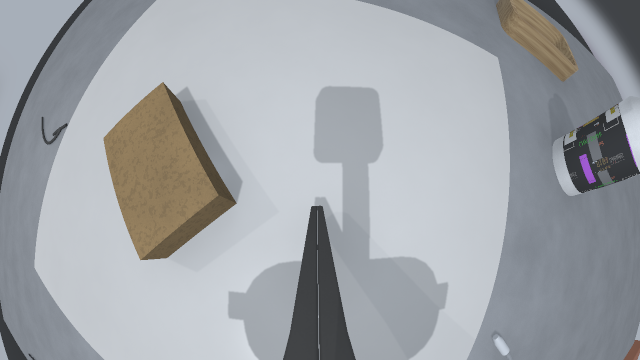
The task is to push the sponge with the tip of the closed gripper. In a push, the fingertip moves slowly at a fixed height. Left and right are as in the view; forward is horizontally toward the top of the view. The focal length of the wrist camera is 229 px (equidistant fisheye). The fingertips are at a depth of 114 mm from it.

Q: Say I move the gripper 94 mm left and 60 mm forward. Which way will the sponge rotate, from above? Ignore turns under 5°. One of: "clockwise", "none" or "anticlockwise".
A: anticlockwise

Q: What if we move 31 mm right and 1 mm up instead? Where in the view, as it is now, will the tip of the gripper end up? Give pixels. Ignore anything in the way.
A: (377, 212)

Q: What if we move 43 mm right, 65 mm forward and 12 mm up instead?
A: (392, 93)

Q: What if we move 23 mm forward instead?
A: (317, 169)
